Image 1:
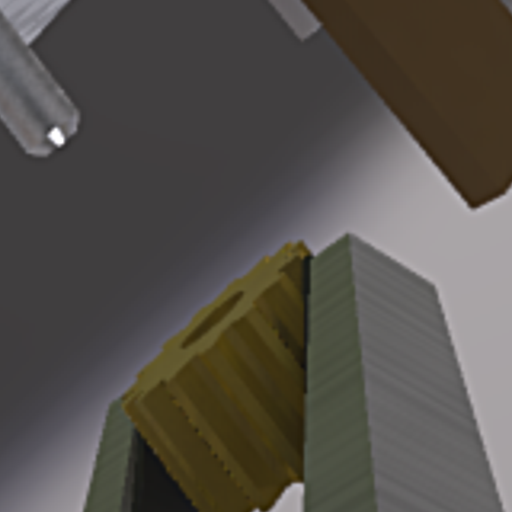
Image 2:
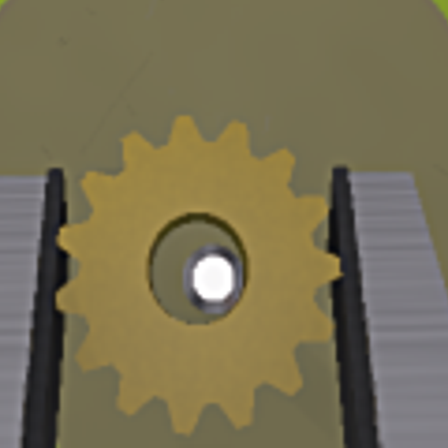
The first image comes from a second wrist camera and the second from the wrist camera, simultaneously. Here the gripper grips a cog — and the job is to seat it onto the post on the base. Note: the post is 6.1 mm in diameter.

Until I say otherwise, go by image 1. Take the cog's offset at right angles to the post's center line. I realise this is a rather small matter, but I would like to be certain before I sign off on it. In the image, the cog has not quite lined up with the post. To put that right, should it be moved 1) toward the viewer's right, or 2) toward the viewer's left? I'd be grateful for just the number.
2
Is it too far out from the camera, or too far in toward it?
Too far in toward the camera, 0.9 mm.
